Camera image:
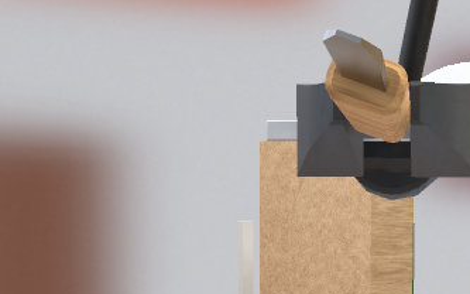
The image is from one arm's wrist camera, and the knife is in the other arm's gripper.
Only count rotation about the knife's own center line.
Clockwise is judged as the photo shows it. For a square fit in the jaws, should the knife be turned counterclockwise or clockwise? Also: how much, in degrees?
Counterclockwise, 19 degrees

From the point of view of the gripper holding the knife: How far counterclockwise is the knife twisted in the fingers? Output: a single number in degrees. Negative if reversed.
19

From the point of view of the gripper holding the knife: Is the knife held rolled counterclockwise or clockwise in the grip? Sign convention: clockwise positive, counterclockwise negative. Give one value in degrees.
-19
